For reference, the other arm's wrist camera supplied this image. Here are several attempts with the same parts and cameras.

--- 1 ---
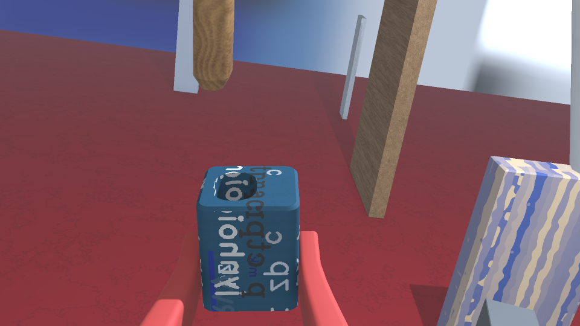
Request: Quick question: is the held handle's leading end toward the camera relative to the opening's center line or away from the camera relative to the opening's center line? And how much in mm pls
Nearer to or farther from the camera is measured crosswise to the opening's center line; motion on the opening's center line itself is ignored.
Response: 0 mm
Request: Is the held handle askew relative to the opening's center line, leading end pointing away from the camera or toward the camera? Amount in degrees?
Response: 3 degrees away
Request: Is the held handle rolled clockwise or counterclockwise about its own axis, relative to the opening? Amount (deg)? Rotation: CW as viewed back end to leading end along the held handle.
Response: 2 degrees clockwise
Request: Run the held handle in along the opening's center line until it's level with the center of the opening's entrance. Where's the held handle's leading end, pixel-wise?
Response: (218, 187)
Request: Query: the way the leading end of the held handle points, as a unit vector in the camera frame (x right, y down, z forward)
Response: [-0.08, 0.90, 0.44]
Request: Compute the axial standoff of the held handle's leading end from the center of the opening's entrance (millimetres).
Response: 33

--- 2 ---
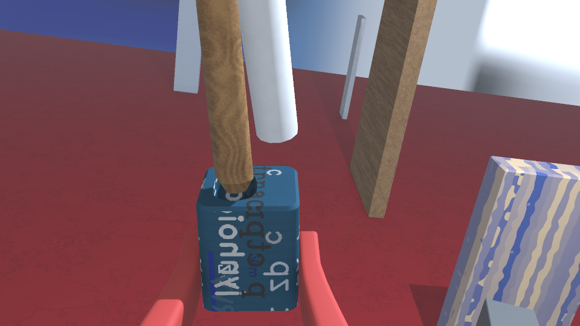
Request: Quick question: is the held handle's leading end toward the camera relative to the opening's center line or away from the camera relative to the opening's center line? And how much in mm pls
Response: 5 mm toward
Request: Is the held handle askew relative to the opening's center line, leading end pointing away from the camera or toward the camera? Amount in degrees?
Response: 8 degrees toward
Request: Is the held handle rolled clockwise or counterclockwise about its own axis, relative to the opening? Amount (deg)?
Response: 18 degrees counterclockwise
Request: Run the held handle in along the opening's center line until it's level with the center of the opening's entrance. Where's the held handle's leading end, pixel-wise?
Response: (235, 193)
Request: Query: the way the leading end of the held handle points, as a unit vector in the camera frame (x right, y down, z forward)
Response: [0.06, 0.96, 0.28]
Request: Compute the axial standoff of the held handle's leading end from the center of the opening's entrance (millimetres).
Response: 2

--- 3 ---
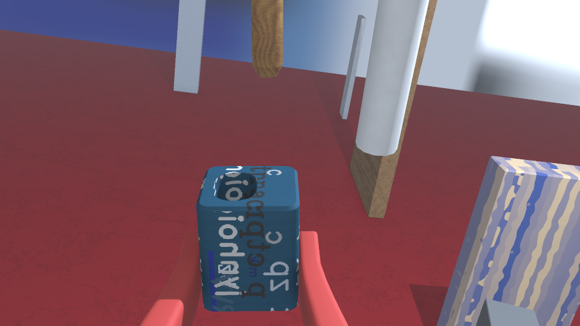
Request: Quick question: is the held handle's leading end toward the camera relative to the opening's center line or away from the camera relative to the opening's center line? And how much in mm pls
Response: 31 mm away
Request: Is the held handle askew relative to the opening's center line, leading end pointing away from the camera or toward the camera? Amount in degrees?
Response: 5 degrees toward
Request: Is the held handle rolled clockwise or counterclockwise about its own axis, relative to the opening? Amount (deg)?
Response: 2 degrees clockwise
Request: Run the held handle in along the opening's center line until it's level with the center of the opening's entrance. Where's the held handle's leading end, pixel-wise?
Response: (268, 147)
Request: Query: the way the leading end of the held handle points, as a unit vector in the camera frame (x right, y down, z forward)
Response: [-0.01, 0.95, 0.32]
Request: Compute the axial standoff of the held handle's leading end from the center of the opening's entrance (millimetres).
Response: 27

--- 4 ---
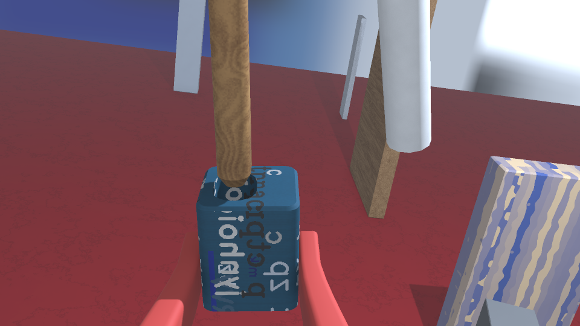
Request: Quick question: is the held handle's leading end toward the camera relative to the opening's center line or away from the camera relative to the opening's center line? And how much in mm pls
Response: 0 mm
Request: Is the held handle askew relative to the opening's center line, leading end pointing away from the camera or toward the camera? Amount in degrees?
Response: 0 degrees
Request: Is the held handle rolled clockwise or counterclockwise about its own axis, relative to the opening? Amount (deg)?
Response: 0 degrees
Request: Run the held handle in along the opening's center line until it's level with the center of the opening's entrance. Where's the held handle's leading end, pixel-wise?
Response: (235, 185)
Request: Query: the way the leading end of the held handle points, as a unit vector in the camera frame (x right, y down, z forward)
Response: [-0.01, 0.92, 0.40]
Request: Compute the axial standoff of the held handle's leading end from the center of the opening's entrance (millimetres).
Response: 2

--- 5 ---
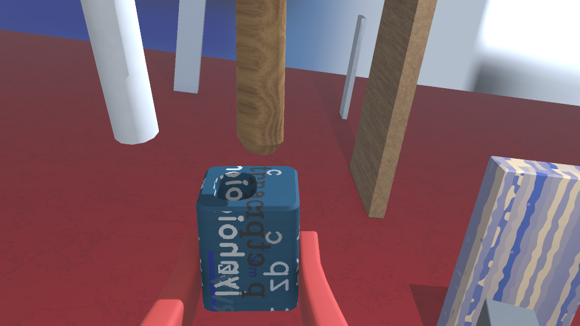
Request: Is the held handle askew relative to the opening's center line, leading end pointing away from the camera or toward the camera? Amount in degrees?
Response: 4 degrees toward
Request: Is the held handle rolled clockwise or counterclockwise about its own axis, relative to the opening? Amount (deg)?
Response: 39 degrees counterclockwise
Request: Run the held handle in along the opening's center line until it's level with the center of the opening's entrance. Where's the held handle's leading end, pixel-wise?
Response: (260, 185)
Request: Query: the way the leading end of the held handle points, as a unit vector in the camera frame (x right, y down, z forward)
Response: [-0.03, 0.94, 0.33]
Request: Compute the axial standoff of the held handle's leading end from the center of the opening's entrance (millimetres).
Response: 12

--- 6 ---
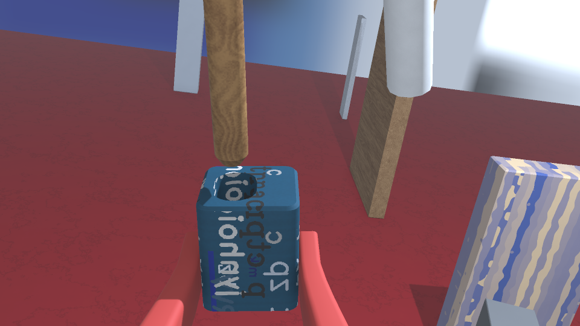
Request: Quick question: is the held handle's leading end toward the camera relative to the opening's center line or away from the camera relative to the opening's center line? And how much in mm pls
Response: 3 mm away
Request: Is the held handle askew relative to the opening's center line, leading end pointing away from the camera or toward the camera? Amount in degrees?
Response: 7 degrees away
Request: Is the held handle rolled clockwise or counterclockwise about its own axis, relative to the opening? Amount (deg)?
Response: 9 degrees counterclockwise
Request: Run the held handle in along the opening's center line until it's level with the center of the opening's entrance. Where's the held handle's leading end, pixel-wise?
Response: (232, 182)
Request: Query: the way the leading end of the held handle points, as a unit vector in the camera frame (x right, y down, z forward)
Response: [-0.01, 0.86, 0.51]
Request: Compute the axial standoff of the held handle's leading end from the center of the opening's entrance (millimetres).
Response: 8

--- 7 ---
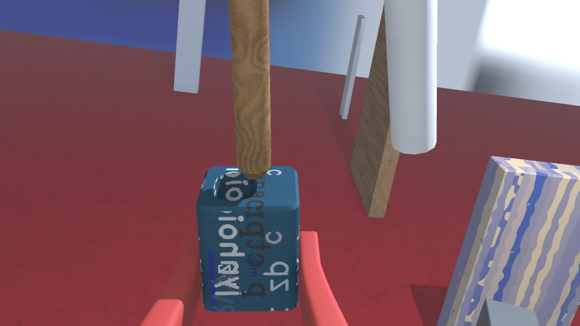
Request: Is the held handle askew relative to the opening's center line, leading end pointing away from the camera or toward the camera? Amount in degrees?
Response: 6 degrees away
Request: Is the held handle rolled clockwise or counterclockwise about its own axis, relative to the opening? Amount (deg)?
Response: 0 degrees
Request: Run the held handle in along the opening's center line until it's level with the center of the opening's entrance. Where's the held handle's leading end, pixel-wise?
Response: (255, 185)
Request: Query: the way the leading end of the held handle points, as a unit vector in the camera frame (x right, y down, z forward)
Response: [-0.01, 0.87, 0.49]
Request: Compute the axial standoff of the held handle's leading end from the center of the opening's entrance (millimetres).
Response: 5

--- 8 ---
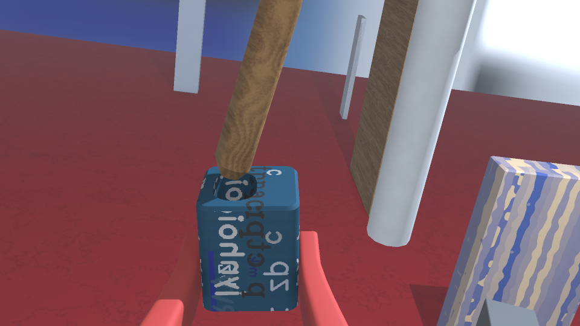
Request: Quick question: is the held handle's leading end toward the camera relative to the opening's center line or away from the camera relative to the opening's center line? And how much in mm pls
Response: 5 mm away
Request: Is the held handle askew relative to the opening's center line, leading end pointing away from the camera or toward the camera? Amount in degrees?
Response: 5 degrees toward
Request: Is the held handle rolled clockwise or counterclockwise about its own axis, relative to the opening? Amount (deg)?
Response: 15 degrees counterclockwise
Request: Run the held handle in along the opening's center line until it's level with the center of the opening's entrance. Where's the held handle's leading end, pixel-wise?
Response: (228, 179)
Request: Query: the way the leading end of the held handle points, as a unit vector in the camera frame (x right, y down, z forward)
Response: [-0.31, 0.91, 0.27]
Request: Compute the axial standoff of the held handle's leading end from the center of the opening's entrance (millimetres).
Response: 2
